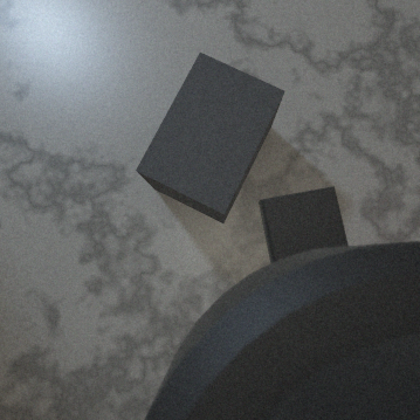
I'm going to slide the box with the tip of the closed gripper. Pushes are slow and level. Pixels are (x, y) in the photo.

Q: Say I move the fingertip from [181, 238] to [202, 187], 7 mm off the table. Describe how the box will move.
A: It slides along with almost no turn.
